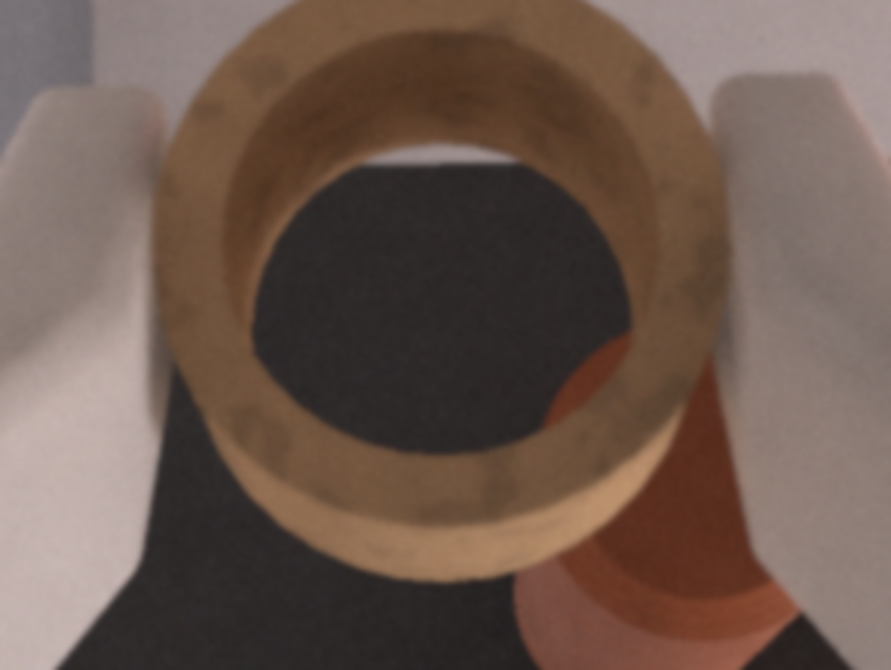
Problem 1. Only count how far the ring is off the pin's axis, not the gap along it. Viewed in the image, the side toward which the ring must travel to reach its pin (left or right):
Right

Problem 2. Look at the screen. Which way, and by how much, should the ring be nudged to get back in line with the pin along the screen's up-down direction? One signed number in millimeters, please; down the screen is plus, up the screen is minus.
+6 mm
